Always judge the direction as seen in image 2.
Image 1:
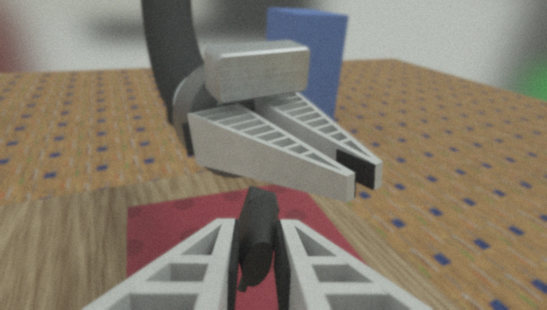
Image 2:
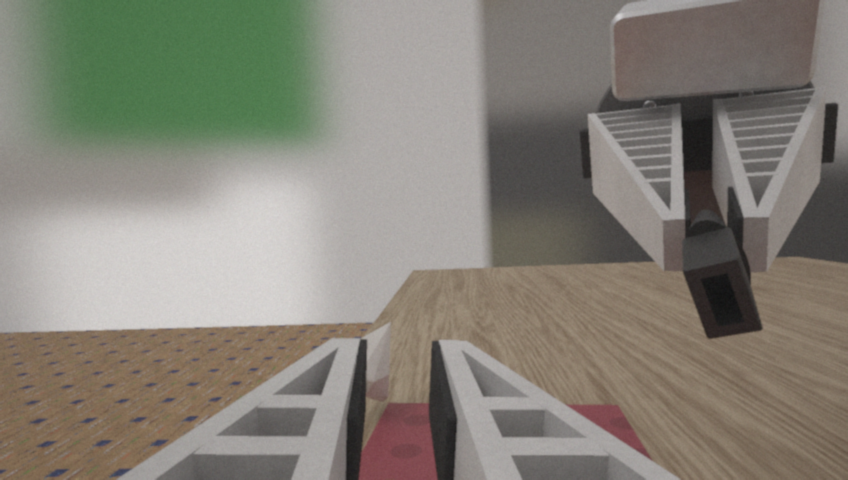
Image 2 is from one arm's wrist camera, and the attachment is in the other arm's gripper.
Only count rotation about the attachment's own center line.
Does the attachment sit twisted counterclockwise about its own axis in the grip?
Yes

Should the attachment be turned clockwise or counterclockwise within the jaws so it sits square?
Clockwise

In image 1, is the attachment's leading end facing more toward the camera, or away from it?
Away
